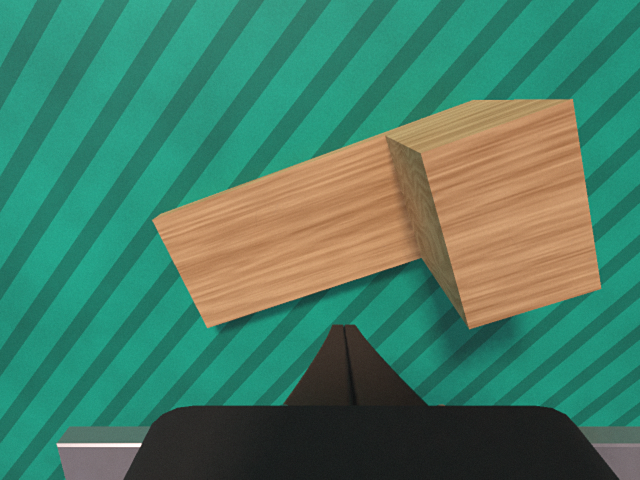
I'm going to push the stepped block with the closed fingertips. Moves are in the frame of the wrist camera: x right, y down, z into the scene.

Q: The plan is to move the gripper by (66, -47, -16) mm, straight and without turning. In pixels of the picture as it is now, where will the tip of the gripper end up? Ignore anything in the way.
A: (545, 203)

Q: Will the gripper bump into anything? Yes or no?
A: Yes

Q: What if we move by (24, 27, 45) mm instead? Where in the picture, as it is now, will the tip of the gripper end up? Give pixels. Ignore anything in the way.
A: (387, 367)

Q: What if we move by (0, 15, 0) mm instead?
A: (343, 375)
